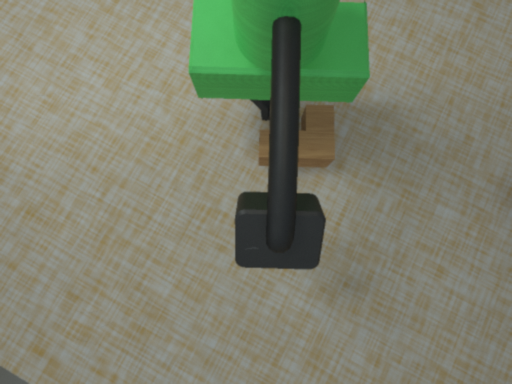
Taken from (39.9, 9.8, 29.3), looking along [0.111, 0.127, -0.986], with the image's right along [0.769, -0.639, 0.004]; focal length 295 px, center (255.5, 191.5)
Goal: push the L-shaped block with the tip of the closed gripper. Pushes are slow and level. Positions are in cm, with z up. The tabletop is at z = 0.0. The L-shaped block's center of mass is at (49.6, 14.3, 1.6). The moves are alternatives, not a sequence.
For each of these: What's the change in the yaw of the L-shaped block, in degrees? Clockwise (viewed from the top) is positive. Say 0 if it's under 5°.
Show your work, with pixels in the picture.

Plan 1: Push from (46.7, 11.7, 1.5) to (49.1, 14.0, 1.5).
Center of mass: (300, 142)
Path: (295, 180) to (299, 148)
Looking along the push, its line passes 0.1 cm left of the center of mass.
That leaves almost no lever to turn it.
Answer: 0

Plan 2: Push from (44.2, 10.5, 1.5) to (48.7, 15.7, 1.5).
Center of mass: (300, 142)
Path: (283, 207) to (284, 138)
Looking along the push, its line passes 1.6 cm left of the center of mass.
Pushing on the left turns it clockwise.
Answer: 24
